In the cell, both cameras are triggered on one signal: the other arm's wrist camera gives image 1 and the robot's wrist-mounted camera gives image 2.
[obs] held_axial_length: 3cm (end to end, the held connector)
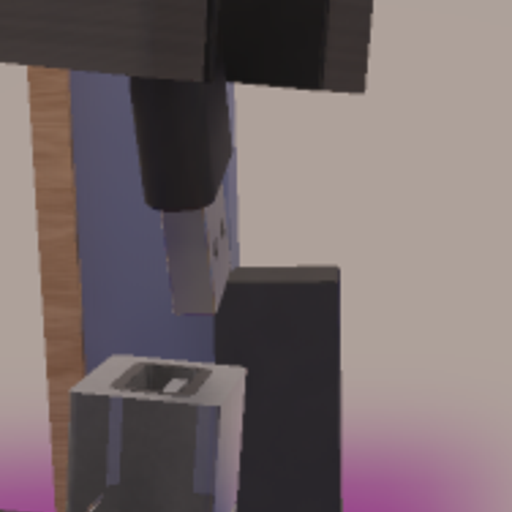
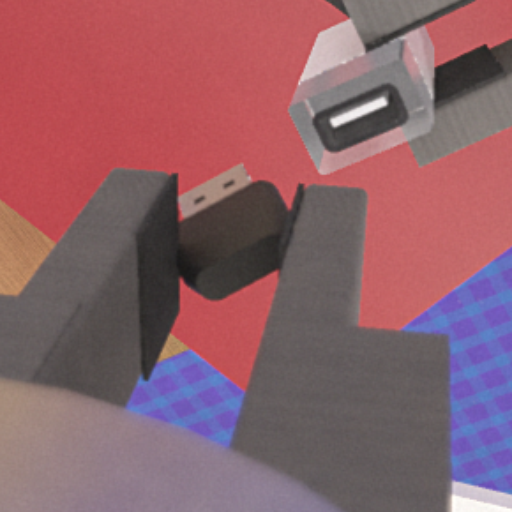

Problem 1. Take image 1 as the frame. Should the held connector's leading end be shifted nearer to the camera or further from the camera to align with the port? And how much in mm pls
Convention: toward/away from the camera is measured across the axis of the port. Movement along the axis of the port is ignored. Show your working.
Image 1: tip at (203, 291), port at (163, 378)
Image 2: tip at (215, 190), port at (360, 118)
Let g be the gap along the axis, d the offset away from image 1's camera, and s the offset to the right in image 1
s ≈ 3.4 mm
In image 1 it looks 9.3 mm out along the axis: 0.98 g + 0.18 d = 9.3
In image 2 it looks -20.9 mm across the axis (right is positive): -0.72 d - 0.7 s = -20.9
Solving: g = 4.8 mm, d = 25.7 mm
Answer: 25.7 mm nearer
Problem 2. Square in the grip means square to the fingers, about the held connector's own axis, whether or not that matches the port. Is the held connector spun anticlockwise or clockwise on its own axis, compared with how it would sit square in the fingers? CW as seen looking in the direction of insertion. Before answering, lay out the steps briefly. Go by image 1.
Across its tip, its midline runs from (182, 292) to (224, 291)
Square in the fingers, that would run from (186, 287) to (220, 295)
So it's rolled about 28° anticlockwise
Answer: anticlockwise
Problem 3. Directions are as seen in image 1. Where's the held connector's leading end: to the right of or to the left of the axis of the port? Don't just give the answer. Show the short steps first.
Tip at (203, 291), port at (163, 378)
Gap along the axis ≈ 4.7 mm
Pushed straight in, it lands at (200, 336)
Its miss has a component of 34.7 px to the right
Scale that way ≈ 10.19 px/mm
Offset = 34.7 / 10.19 = 3.4 mm
Answer: right
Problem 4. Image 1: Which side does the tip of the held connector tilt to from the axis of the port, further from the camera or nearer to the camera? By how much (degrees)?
16° further
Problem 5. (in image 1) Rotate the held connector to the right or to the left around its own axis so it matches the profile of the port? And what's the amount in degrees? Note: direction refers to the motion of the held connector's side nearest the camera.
0°
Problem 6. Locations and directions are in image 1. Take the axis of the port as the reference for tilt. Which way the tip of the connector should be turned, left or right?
It should be turned to the left.
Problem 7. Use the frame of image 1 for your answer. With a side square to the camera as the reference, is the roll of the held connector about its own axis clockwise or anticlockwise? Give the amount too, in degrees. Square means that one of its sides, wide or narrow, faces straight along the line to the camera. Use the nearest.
11° clockwise
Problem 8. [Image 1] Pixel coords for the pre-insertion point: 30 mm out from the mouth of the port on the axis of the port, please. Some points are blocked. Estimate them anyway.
(182, 27)
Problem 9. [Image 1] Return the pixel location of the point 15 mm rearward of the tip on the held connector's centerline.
(187, 150)
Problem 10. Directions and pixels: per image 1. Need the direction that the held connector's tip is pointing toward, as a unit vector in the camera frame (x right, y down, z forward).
[0.06, 0.81, 0.59]
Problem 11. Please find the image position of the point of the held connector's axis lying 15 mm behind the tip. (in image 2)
(229, 226)
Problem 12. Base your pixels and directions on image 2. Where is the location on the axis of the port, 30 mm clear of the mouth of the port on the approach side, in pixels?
(345, 189)
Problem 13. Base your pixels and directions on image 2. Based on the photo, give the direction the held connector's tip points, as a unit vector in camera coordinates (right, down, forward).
[-0.23, -0.44, 0.87]
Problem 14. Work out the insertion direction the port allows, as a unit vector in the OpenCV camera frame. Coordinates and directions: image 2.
[0.09, -0.46, 0.88]
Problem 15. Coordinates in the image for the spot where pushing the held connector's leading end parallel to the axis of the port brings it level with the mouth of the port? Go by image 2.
(221, 179)
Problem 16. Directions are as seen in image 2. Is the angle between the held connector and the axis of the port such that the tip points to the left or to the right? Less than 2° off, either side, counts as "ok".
left
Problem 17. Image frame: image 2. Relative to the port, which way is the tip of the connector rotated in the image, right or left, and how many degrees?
Left, 17 degrees
